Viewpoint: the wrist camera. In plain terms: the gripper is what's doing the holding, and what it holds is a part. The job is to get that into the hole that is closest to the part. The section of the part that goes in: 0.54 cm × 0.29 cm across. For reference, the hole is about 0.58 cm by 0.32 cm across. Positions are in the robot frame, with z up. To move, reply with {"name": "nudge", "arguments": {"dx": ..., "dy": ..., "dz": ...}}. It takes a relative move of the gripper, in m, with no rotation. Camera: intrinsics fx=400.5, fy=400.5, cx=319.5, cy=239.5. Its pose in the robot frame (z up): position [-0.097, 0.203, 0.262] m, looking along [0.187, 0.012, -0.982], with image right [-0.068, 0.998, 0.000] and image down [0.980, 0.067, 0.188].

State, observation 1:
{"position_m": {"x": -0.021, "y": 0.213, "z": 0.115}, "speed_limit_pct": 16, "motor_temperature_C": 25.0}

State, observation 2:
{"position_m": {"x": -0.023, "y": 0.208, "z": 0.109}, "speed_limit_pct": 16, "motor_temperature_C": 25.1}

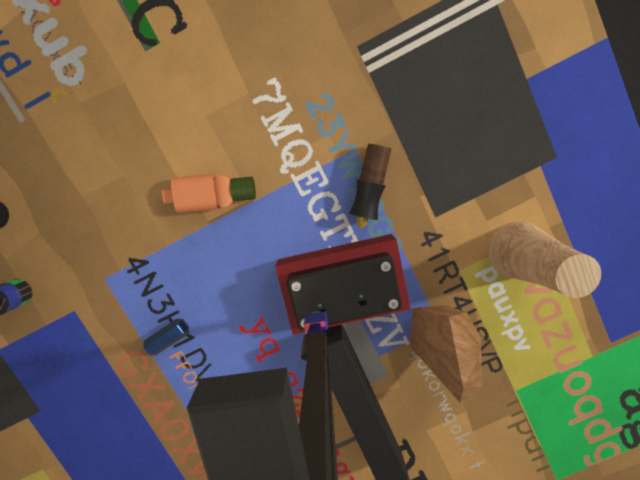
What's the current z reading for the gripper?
0.109
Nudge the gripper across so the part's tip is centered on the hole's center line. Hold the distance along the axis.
{"name": "nudge", "arguments": {"dx": -0.001, "dy": 0.003, "dz": 0.000}}
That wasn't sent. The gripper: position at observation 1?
{"x": -0.021, "y": 0.213, "z": 0.115}
